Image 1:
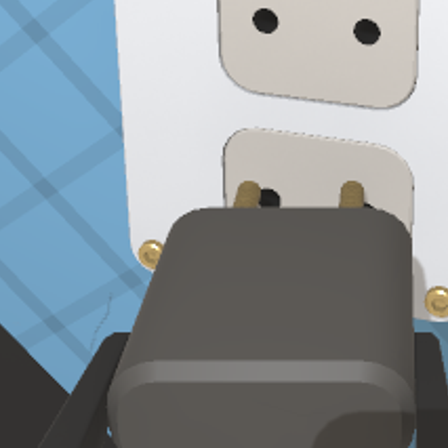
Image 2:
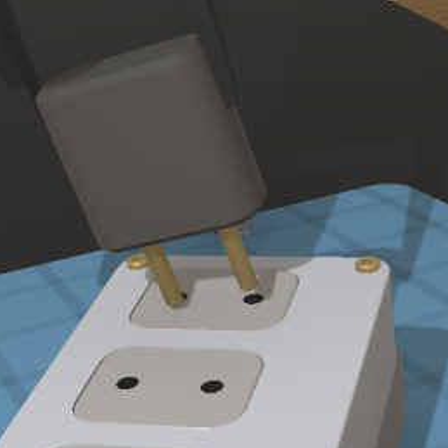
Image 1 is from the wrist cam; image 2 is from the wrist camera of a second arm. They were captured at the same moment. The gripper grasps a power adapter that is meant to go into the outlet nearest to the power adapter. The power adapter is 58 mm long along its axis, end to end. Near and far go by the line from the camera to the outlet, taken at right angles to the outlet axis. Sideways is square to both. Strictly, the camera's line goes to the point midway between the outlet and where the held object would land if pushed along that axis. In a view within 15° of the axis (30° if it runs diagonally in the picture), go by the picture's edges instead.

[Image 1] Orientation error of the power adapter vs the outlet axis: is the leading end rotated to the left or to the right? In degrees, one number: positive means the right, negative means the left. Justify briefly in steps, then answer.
Leading end at (301, 189)
50 mm back along its center line: (267, 381)
If it were straight, that would be at (188, 373)
The difference has a component of 72.2 px to the right
At about 7.23 px/mm, that's 72.2 / 7.23 = 10.0 mm
Its tail end leans asin(10.0 / 50) = 12° that way, so its leading end points to the left
So: -12
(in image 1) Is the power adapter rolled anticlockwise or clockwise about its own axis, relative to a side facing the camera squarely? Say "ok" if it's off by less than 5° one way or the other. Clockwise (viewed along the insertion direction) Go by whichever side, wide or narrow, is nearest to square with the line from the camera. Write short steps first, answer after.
Across its leading end, its midline runs from (238, 189) to (363, 189)
Square to the camera, that would run from (238, 179) to (362, 199)
So it's rolled about 10° anticlockwise
So: anticlockwise
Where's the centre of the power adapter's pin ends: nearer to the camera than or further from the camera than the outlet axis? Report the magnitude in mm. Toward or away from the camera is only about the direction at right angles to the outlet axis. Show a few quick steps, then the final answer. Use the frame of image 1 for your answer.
Image 1: leading end at (301, 189), outlet at (316, 206)
Image 2: leading end at (212, 295), outlet at (214, 298)
Let g be the gap along the axis, d the offset away from image 1's camera, and s the offset to the right in image 1
s ≈ -4.1 mm
In image 1 it looks -1.3 mm out along the axis: 0.59 g + 0.81 d + 0.01 s = -1.3
In image 2 it looks 0.7 mm out along the axis: 0.88 g + 0.33 d + 0.35 s = 0.7
Solving: g = 4.1 mm, d = -4.6 mm
So: nearer, 4.6 mm
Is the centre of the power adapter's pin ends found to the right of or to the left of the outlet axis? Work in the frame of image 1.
left
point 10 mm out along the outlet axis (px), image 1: (299, 236)
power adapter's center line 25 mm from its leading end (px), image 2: (174, 200)
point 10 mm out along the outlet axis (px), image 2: (209, 261)
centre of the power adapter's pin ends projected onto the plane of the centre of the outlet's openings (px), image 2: (214, 310)
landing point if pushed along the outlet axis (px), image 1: (308, 178)
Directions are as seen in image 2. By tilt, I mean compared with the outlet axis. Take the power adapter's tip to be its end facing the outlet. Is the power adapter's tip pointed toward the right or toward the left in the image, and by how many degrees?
Toward the right, 12°
